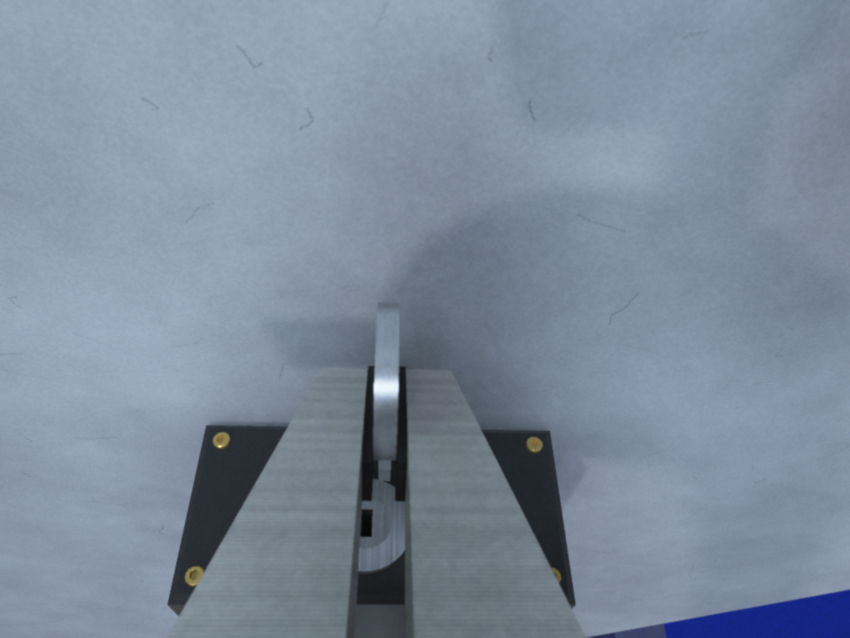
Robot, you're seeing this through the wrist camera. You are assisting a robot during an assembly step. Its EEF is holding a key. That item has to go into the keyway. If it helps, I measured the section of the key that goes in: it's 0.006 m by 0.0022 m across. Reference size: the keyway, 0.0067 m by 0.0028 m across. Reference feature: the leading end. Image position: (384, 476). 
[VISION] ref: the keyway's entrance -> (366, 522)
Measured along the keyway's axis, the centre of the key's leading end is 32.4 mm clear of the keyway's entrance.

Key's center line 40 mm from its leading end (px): (386, 362)
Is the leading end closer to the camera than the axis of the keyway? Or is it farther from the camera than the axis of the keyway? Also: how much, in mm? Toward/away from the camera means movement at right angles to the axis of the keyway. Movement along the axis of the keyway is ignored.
Closer, 3 mm
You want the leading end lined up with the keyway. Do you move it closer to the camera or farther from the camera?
Farther
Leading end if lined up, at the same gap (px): (364, 464)
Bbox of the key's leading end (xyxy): [378, 472, 390, 480]
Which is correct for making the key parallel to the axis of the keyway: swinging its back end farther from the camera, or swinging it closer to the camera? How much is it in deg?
Closer, 0.1 degrees
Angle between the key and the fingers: 69.0 degrees
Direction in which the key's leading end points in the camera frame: [-0.06, 0.61, 0.79]
